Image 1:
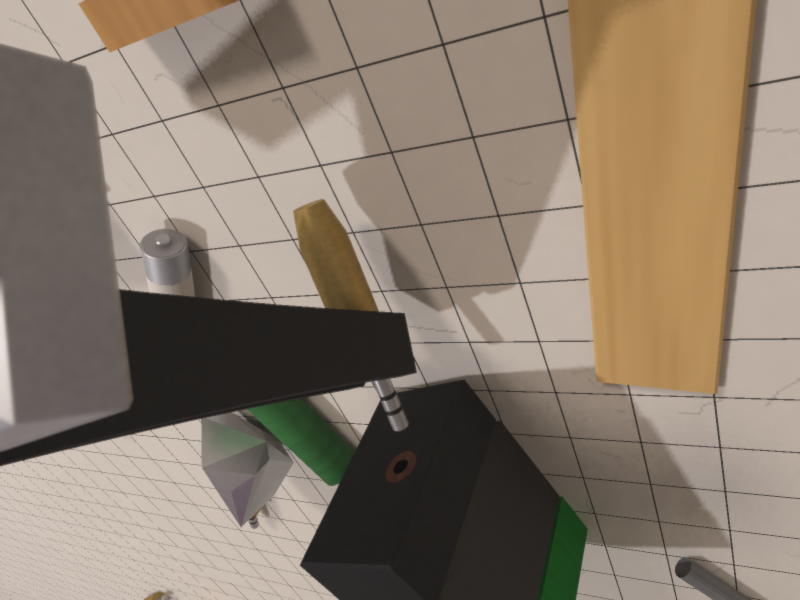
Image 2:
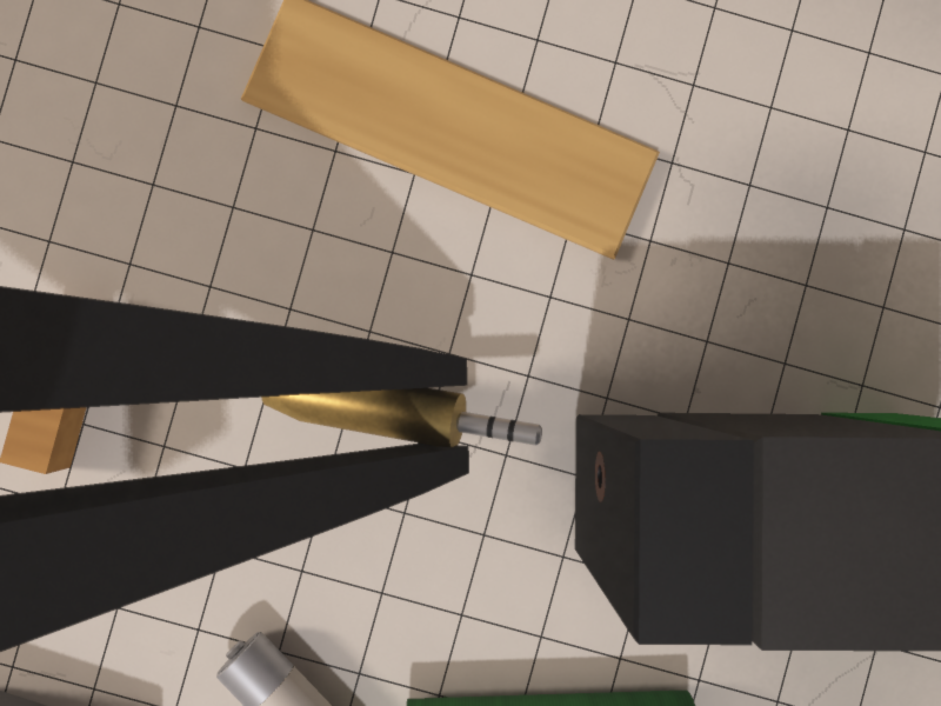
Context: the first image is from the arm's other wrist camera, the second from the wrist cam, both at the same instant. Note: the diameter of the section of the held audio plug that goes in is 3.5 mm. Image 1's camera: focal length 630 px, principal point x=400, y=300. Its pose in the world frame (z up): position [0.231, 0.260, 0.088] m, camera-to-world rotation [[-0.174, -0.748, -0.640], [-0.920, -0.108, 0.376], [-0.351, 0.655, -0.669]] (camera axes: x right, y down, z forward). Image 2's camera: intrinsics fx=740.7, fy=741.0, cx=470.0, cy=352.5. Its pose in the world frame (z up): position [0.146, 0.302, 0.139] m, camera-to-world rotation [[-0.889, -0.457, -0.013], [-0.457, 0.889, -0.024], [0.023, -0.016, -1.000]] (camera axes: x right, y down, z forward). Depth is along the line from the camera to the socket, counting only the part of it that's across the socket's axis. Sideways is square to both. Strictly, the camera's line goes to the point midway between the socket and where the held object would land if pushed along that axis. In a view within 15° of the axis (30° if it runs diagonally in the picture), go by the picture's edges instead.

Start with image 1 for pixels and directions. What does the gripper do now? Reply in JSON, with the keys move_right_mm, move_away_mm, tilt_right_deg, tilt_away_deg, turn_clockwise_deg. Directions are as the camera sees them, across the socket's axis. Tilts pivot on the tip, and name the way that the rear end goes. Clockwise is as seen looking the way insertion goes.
{"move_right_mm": -5.6, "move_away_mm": 3.6, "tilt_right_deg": -17, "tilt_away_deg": -3, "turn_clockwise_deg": 0}
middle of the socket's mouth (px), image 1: x=400, y=466
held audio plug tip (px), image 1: x=401, y=427
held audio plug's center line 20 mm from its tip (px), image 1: x=366, y=343
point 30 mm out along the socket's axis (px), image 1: x=314, y=373
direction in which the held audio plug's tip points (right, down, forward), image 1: [0.35, 0.89, 0.29]
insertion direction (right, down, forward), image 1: [0.57, 0.72, 0.41]
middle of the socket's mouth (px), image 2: x=600, y=476
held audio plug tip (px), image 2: x=540, y=435
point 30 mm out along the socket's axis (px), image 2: x=411, y=475
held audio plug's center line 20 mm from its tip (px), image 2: x=424, y=415
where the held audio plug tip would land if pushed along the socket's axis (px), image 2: x=597, y=436
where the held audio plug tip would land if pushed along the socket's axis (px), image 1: x=426, y=455
